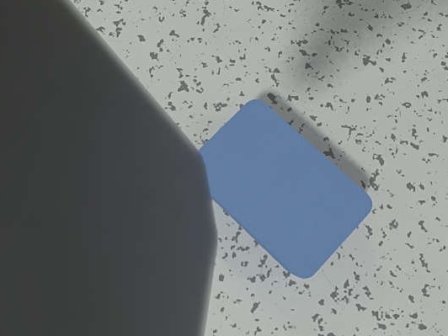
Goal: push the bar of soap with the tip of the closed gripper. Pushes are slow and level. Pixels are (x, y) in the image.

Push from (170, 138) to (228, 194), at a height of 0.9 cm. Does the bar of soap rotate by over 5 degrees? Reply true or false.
true
